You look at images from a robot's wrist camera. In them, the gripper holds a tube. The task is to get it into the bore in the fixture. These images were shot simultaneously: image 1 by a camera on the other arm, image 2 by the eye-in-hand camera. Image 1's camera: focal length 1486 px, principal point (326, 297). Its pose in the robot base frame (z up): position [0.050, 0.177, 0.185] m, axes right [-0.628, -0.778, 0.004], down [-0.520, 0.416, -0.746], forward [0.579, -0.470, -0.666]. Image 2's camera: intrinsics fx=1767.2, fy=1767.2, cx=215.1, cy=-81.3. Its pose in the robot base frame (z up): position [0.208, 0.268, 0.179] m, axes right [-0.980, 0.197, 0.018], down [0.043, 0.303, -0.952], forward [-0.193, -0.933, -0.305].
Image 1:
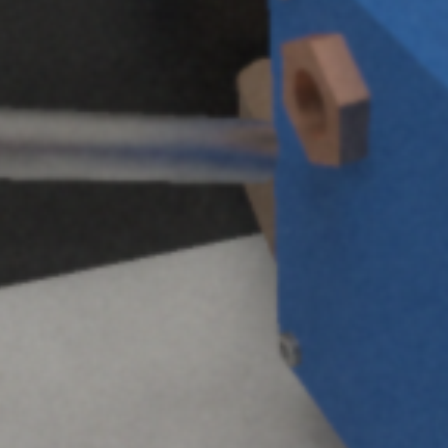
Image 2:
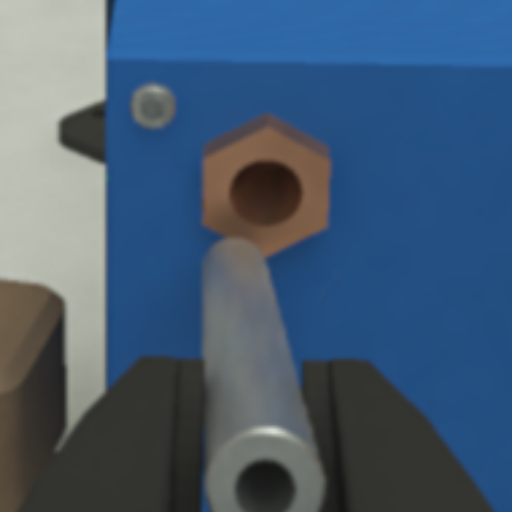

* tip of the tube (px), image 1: (262, 151)
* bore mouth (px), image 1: (310, 104)
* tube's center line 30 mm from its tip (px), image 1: (29, 143)
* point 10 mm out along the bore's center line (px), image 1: (232, 126)
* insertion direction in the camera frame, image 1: [0.89, -0.30, 0.34]
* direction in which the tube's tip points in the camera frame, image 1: [0.83, -0.03, 0.56]
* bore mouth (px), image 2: (265, 193)
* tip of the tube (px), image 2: (234, 270)
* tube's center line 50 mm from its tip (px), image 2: (246, 357)
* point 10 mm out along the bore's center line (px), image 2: (268, 234)
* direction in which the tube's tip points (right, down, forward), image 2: [-0.01, 0.05, 1.00]
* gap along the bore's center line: 4.7 mm
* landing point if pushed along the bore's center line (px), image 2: (233, 251)
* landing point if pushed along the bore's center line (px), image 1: (297, 141)
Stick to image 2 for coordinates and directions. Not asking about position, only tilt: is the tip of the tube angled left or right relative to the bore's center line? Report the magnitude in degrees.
left, 2°
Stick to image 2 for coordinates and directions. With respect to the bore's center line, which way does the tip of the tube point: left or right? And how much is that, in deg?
left, 2°
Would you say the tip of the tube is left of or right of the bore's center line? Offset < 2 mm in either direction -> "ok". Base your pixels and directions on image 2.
left
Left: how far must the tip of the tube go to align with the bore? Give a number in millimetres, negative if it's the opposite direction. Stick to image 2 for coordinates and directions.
-4.0
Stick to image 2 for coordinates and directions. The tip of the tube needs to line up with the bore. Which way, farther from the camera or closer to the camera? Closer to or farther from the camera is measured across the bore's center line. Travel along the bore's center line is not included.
closer
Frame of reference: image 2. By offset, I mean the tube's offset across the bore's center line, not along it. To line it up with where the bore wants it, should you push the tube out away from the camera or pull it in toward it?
Pull in
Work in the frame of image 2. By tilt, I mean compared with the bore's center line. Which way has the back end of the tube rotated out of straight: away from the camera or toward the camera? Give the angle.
Toward the camera, 20°
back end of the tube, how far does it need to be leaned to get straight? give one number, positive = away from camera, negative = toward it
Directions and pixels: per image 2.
+20°
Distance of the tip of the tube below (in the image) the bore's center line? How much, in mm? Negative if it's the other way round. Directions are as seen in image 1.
+3.8
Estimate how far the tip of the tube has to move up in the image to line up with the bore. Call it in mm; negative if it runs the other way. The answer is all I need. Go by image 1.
+3.8
